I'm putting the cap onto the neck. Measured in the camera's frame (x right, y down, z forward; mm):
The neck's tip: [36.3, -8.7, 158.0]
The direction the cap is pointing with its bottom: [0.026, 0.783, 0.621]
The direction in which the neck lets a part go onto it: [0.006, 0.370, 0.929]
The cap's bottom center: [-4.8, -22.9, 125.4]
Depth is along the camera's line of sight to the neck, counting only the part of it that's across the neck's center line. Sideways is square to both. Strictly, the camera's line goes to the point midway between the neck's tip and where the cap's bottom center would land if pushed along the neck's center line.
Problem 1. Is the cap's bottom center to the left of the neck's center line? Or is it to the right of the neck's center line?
left
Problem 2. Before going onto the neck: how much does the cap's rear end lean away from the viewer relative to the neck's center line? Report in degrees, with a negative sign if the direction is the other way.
29
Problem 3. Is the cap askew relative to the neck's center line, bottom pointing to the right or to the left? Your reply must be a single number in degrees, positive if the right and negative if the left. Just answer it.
7
